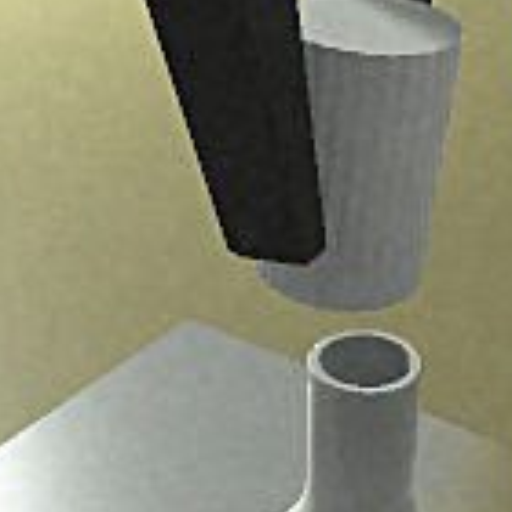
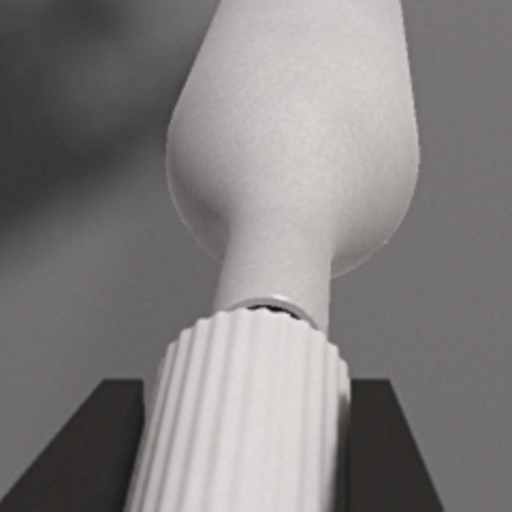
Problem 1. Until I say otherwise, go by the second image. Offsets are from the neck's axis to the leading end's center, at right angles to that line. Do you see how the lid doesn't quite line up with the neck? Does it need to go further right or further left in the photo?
It needs to go further right.
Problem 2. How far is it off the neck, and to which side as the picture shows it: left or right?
0.6 mm to the left
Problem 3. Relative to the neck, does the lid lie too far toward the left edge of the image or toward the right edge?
It lies too far toward the left edge.
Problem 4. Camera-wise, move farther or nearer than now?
Farther
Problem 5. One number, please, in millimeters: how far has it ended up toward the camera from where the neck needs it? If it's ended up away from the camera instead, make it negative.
+4.1 mm
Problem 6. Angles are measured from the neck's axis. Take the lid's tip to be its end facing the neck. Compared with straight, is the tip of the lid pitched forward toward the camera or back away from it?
The tip is pitched forward toward the camera.
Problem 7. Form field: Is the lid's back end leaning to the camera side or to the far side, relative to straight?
The back end leans 5° to the far side.
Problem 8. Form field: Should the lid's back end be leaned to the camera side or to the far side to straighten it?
The back end should be leaned 5° to the camera side.
